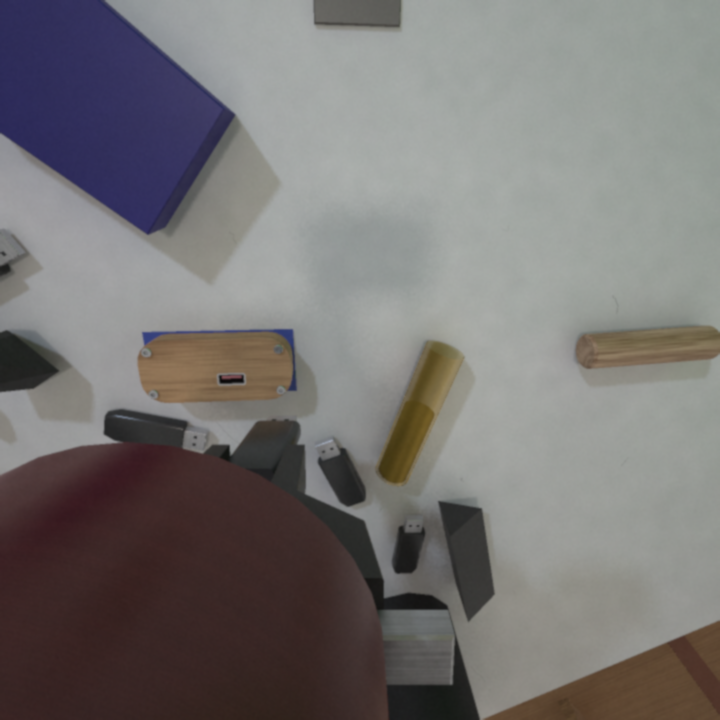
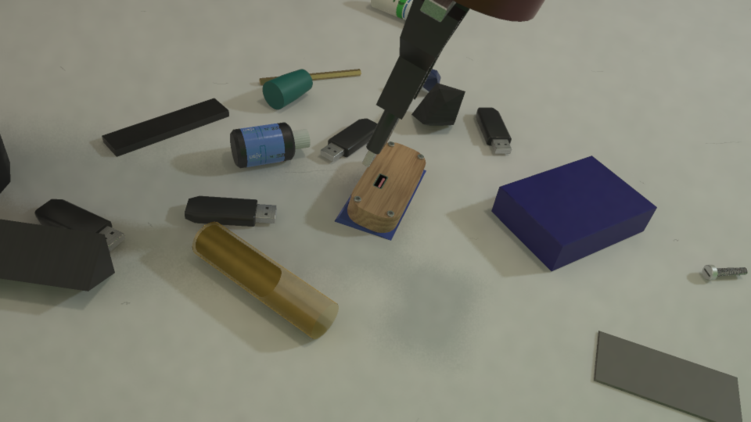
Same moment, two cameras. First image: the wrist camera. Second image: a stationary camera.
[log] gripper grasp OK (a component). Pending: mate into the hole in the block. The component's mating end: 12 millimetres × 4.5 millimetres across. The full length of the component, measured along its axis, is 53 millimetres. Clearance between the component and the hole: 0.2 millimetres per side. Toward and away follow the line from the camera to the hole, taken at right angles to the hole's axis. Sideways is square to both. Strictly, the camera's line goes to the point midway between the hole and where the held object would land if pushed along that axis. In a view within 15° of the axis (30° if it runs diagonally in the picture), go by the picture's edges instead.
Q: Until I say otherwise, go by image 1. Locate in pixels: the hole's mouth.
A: (231, 379)

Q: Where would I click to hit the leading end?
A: (283, 420)

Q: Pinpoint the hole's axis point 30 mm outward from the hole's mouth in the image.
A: (217, 404)

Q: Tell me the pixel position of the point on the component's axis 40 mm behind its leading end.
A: (261, 459)

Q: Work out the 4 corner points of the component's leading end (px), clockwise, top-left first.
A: (269, 415), (296, 415), (297, 425), (269, 425)

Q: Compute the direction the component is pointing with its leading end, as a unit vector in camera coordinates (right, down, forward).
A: [0.00, -0.19, 0.98]

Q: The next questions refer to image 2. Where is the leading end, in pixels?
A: (368, 160)

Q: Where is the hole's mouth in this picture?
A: (380, 181)

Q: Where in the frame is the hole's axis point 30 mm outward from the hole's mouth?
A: (392, 145)

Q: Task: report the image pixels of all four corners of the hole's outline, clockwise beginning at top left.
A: (380, 174), (387, 177), (380, 188), (373, 185)

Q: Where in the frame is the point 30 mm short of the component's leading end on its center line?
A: (389, 119)

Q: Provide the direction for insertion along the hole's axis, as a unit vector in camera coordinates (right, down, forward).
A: [-0.23, 0.68, 0.69]

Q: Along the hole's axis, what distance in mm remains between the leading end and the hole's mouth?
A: 35.6 mm

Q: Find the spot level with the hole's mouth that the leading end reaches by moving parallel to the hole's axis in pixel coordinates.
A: (355, 204)

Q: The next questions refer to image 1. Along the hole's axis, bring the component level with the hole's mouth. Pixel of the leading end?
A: (289, 388)

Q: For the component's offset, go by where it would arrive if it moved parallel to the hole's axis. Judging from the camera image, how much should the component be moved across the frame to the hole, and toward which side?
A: 28.7 mm toward the left

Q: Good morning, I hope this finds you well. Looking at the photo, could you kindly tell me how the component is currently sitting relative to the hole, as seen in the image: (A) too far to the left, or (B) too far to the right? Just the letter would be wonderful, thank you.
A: B

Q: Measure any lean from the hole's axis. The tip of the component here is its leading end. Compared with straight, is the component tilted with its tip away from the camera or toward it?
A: It's tilted with its tip away from the camera.

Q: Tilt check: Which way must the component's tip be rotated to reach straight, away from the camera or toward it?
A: The tip must be rotated 5° toward the camera.
